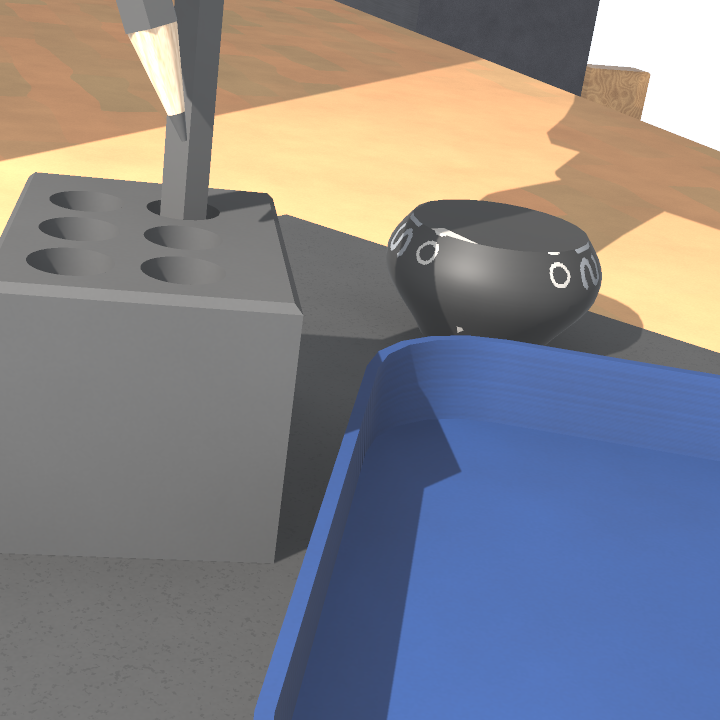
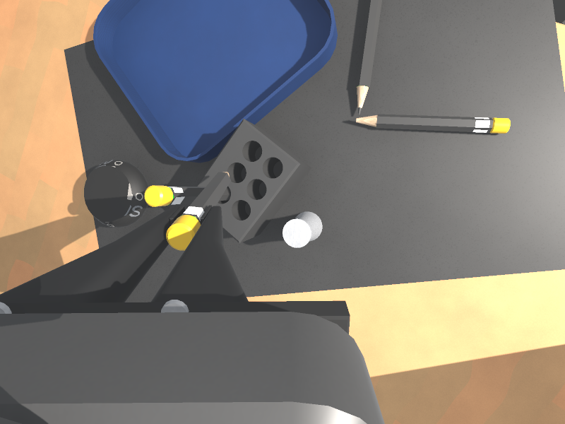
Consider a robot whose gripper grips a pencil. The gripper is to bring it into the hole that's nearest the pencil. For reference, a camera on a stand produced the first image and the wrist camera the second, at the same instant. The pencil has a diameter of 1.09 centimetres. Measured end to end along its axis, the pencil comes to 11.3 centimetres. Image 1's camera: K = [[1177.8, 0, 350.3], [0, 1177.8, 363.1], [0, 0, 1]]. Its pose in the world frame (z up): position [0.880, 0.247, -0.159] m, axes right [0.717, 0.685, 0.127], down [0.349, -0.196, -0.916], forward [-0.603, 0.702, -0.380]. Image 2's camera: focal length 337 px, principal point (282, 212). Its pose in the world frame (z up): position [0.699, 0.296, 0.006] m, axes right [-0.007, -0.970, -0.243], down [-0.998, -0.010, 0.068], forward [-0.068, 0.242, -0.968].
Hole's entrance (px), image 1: (183, 237)
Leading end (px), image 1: (184, 140)
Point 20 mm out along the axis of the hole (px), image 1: (191, 135)
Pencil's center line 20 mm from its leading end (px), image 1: (153, 33)
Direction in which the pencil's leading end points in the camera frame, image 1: [0.23, 0.90, 0.37]
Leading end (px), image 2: (227, 172)
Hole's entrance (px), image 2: (236, 172)
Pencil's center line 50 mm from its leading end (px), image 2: (213, 192)
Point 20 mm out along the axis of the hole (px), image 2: (225, 171)
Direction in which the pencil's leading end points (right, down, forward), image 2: [0.00, -0.32, 0.95]
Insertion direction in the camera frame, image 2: [0.24, -0.07, 0.97]
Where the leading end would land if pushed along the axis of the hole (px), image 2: (237, 173)
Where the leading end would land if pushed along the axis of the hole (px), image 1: (177, 237)

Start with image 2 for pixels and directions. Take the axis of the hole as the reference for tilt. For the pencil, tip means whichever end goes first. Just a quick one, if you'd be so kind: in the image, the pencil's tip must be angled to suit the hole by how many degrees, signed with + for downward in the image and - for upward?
+13°

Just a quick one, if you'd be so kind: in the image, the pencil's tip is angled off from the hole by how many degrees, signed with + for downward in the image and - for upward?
-13°

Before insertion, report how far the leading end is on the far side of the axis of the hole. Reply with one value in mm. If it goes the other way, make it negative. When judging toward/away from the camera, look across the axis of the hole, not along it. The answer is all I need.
-1

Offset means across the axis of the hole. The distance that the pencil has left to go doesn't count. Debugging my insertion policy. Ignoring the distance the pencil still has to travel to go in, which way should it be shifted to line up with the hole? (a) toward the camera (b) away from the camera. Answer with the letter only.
b

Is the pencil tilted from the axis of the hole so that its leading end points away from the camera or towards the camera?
Away

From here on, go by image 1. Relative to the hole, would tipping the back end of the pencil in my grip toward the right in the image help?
Yes
